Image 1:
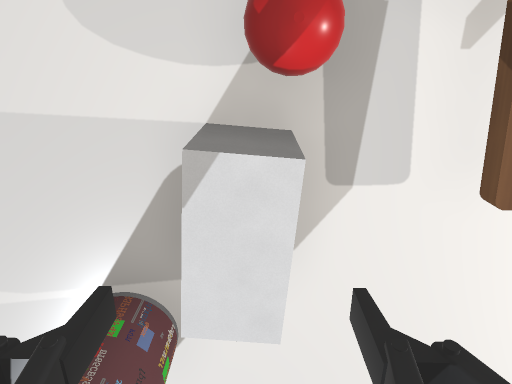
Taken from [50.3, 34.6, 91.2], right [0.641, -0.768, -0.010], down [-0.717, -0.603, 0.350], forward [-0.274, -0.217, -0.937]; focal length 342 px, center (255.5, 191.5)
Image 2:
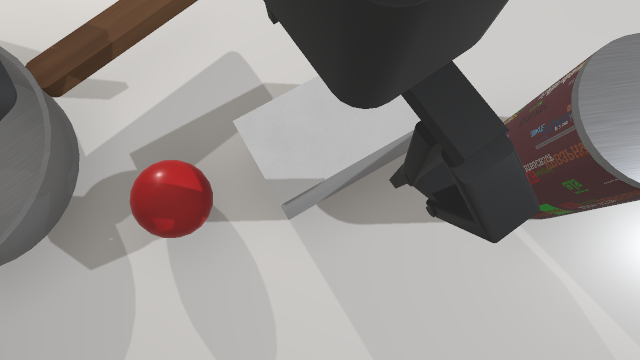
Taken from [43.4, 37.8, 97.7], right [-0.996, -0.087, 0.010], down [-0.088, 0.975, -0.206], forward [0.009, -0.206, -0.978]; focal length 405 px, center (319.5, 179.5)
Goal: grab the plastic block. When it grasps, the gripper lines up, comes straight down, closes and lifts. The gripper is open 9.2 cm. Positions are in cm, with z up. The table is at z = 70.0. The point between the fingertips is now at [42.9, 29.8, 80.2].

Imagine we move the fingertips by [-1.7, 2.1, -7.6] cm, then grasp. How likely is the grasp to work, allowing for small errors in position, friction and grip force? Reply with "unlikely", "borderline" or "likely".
unlikely

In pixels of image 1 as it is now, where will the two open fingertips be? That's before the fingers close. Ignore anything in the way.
[119, 218] and [273, 219]

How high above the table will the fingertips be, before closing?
2.7 cm
